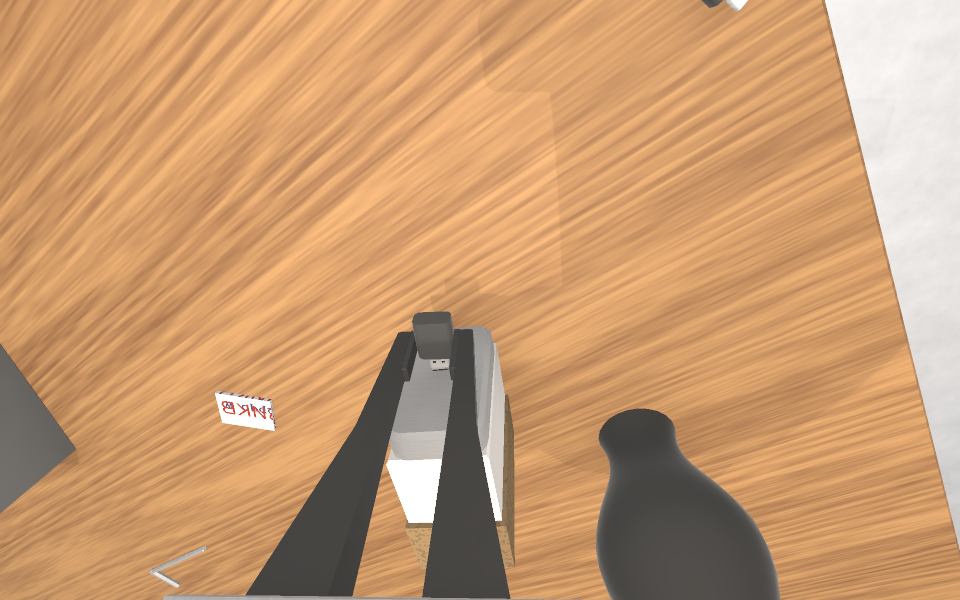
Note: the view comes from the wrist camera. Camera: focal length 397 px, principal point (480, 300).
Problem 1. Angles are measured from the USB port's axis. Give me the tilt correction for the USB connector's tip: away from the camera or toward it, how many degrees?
Toward the camera, 7°
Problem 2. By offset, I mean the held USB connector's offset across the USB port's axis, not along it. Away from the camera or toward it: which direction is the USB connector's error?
Toward the camera.
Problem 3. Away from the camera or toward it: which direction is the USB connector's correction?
Away from the camera.
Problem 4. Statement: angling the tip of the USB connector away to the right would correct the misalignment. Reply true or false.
true
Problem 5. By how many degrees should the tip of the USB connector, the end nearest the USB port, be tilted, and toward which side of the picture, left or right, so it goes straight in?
3° to the right
